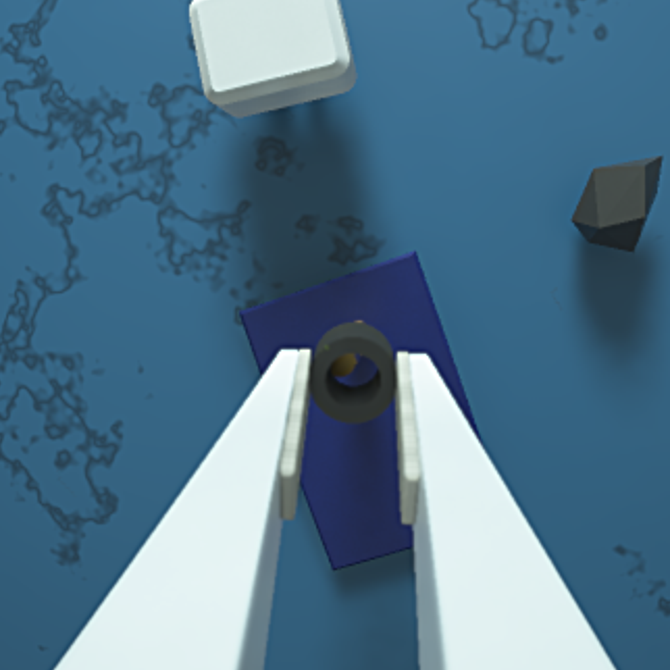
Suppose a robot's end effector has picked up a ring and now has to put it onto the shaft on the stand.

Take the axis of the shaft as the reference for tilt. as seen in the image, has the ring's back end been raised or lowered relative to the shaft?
it's been lowered.
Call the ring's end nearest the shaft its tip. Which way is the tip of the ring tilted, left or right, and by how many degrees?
Left, 5 degrees
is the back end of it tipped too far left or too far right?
right
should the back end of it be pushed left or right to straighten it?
left
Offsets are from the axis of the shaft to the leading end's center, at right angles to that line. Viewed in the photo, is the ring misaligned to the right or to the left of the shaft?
Right
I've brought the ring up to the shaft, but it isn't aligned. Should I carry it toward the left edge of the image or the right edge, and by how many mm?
The left edge, 3.3 mm
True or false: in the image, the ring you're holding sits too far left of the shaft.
False
